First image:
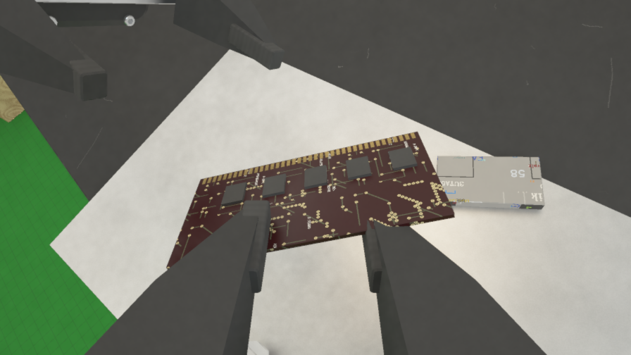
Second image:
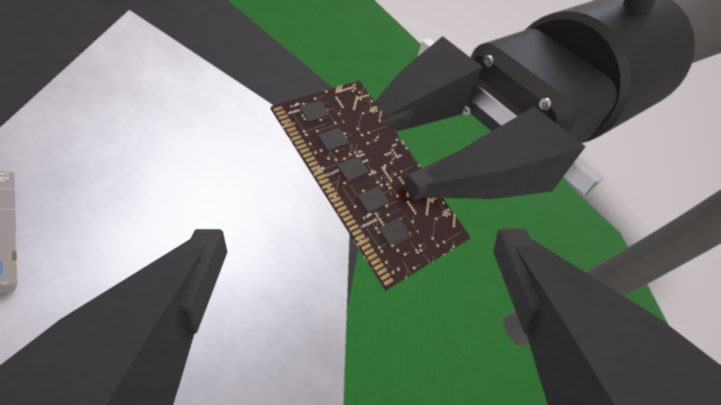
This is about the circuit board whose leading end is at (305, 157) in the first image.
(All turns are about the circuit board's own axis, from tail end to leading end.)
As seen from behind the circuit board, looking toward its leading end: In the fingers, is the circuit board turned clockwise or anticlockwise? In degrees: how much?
14° anticlockwise
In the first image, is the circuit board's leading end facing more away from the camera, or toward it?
away
